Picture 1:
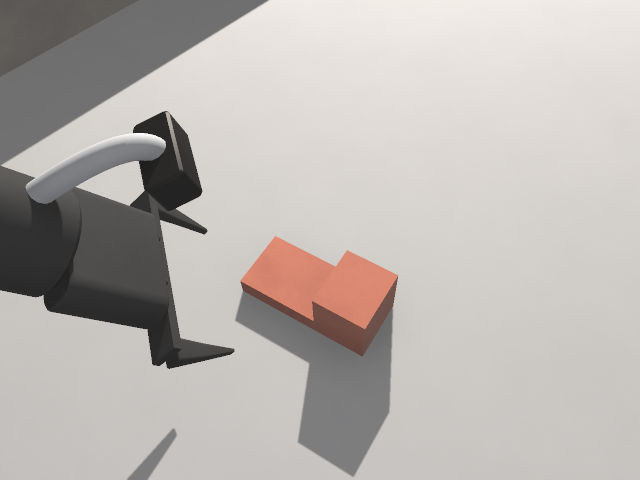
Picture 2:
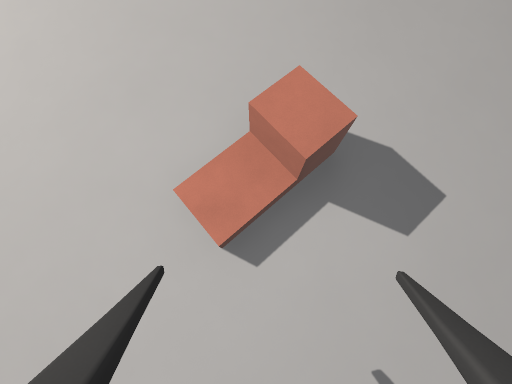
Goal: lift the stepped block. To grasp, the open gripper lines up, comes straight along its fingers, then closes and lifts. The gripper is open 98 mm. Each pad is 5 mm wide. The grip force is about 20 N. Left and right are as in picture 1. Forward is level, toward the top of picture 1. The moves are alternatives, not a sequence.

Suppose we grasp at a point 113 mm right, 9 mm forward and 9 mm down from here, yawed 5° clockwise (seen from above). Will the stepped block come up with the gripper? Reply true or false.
false

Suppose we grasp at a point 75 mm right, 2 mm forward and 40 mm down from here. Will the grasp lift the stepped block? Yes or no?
No

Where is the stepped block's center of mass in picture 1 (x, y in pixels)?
[333, 295]

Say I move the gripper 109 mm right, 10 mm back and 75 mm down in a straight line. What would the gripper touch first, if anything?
The stepped block

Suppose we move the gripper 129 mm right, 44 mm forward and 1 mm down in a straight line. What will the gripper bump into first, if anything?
Nothing

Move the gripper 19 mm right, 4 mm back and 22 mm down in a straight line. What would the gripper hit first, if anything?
Nothing
